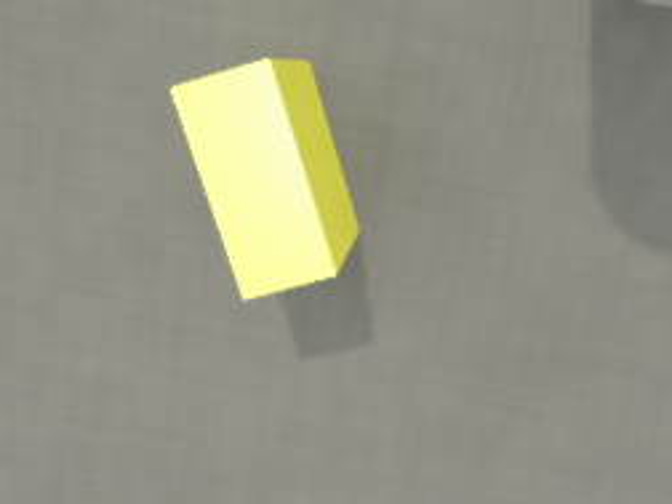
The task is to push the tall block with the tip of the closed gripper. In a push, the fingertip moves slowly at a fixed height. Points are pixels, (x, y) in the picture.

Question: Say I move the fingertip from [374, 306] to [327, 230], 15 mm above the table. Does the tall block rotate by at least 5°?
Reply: No

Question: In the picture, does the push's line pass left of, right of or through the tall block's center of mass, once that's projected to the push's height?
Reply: Through it

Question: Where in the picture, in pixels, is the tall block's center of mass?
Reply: [279, 170]

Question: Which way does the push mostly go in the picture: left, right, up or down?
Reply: up
